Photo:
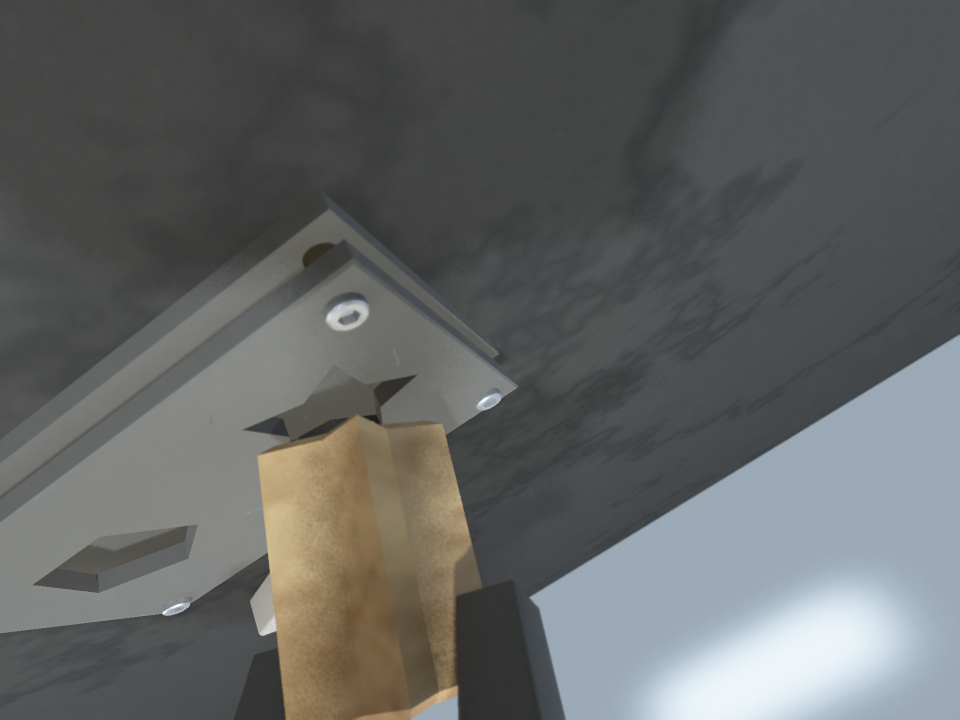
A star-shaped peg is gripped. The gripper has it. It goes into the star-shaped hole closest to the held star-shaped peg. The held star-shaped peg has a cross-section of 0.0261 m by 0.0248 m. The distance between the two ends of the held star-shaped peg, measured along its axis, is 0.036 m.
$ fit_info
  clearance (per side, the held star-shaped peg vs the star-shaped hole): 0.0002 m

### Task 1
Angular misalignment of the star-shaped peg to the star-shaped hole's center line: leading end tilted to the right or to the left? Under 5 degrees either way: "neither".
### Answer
right
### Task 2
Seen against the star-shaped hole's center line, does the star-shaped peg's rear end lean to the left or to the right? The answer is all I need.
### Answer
left
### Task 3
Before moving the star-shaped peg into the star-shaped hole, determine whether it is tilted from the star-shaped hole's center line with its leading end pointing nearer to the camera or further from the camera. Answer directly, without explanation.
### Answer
nearer
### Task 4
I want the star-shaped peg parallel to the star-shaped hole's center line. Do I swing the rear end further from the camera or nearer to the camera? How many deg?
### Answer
nearer, 6.4 degrees
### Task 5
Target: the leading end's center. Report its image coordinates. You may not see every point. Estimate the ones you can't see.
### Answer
(352, 440)
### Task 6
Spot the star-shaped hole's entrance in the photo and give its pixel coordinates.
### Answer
(336, 414)
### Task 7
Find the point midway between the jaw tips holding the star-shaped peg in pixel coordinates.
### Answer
(391, 633)
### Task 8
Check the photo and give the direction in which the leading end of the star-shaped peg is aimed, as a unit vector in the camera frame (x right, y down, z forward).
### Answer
[-0.25, -0.89, 0.38]
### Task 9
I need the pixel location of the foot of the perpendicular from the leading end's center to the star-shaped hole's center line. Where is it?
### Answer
(347, 443)
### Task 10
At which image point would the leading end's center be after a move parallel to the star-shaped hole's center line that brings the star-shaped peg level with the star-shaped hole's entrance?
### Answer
(340, 411)
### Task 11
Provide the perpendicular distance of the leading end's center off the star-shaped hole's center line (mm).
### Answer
1 mm
